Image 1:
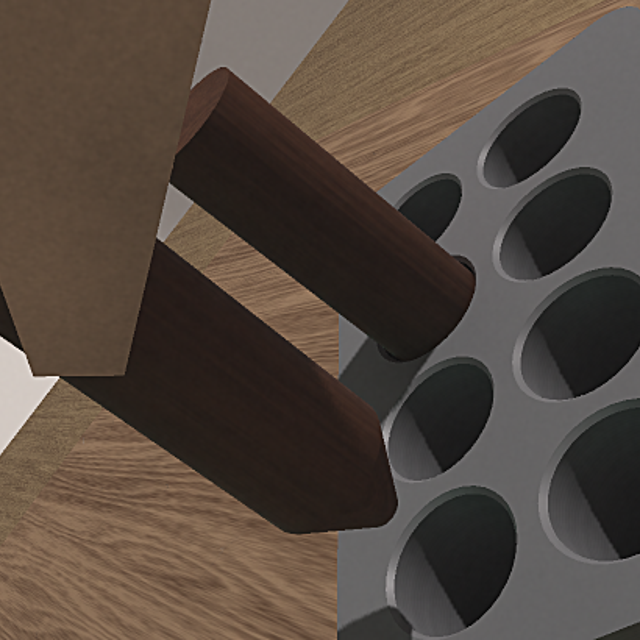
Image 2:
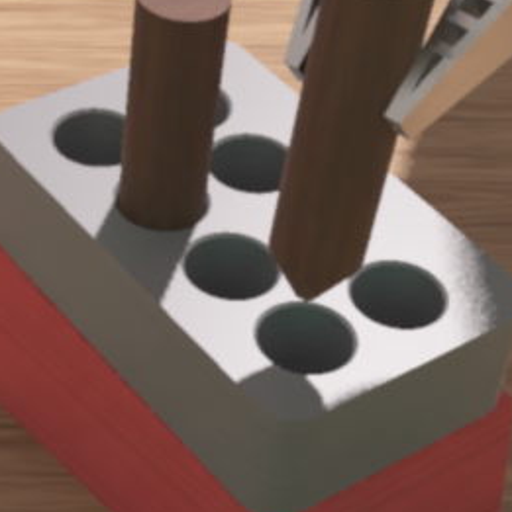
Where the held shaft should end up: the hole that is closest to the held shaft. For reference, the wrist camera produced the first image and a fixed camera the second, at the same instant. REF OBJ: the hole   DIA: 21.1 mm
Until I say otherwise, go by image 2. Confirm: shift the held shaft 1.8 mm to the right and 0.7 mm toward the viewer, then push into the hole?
No. Tilt the held shaft's rear end 2° to the left, pivoting on its leading end. Then make that move, and push it straight in.
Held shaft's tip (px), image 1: (382, 509)
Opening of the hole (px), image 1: (448, 560)
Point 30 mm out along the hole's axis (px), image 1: (289, 450)
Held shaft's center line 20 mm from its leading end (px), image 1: (278, 432)
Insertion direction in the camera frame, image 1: [0.76, 0.56, 0.32]
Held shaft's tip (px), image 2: (306, 292)
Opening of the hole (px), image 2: (305, 337)
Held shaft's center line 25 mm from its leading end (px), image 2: (328, 199)
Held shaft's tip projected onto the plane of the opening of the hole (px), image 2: (298, 333)
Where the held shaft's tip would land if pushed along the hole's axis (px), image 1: (443, 551)
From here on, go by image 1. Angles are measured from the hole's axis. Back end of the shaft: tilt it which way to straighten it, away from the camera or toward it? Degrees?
Away from the camera, 2°
